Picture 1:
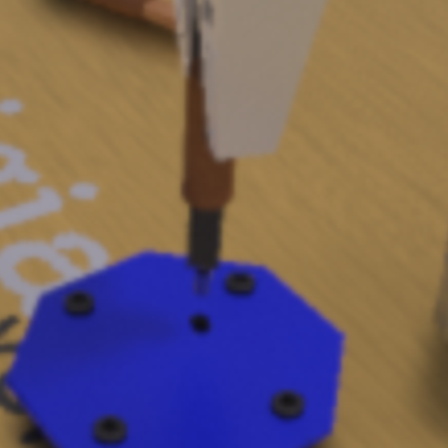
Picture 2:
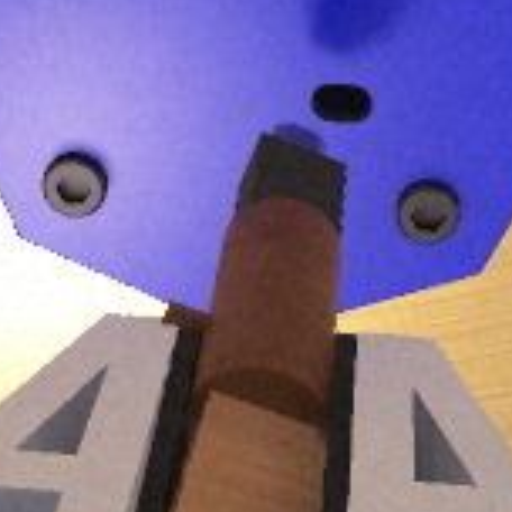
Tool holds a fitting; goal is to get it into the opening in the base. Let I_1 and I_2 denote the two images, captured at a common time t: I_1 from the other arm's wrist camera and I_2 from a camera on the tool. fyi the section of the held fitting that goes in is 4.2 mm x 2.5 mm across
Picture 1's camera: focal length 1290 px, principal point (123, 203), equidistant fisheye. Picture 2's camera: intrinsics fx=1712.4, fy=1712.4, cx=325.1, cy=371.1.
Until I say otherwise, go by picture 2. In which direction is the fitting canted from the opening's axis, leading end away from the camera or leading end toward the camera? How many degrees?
1 deg toward

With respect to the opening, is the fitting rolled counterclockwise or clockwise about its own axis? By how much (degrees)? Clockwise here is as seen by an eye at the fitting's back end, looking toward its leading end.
18 deg clockwise

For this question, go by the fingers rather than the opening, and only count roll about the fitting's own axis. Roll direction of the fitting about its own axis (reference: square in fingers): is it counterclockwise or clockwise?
Clockwise

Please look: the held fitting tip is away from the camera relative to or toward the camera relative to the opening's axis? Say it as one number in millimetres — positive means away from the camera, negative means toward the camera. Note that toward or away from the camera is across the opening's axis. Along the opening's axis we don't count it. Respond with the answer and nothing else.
-0.7

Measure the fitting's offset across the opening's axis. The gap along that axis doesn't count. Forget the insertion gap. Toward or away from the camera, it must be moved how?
Away from the camera
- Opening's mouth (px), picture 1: (200, 323)
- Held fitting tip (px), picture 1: (202, 288)
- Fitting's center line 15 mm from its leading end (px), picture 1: (206, 211)
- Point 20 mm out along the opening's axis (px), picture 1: (204, 226)
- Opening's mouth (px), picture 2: (341, 103)
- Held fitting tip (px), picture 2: (297, 140)
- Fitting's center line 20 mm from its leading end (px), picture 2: (280, 263)
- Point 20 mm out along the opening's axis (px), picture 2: (331, 209)
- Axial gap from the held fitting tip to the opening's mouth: 10.2 mm
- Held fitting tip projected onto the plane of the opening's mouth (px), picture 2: (305, 91)
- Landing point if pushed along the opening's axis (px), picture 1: (199, 336)
